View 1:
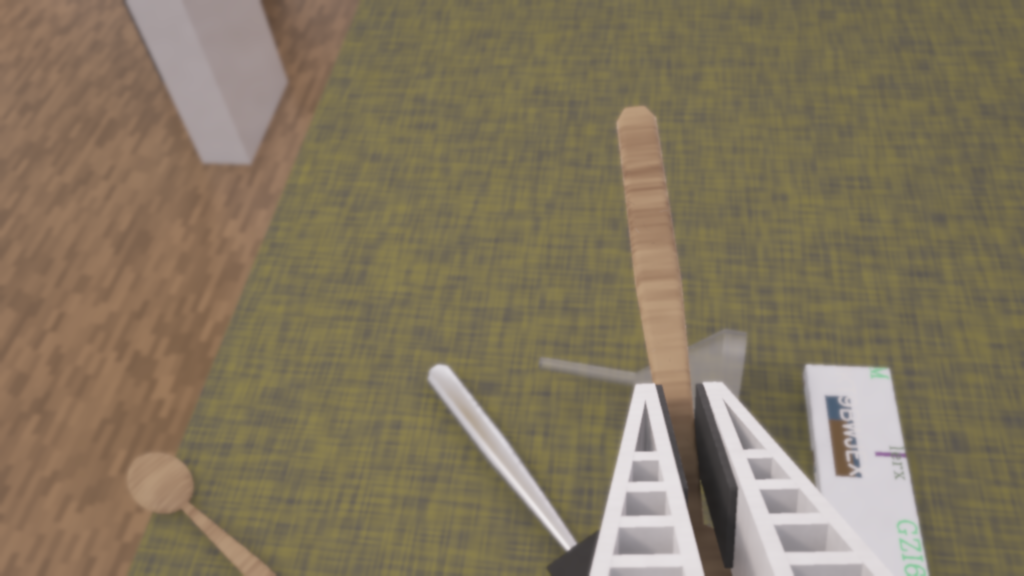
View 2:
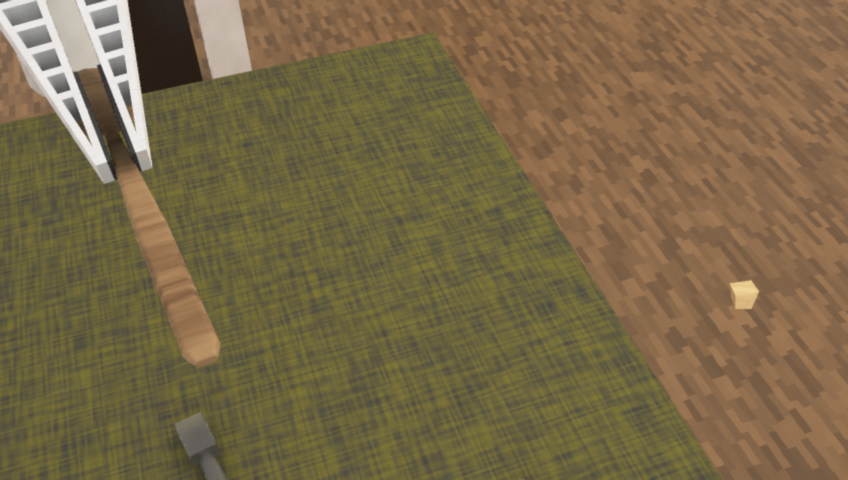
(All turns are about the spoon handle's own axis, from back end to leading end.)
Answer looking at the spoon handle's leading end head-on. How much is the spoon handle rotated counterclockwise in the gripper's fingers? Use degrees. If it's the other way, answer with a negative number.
-4
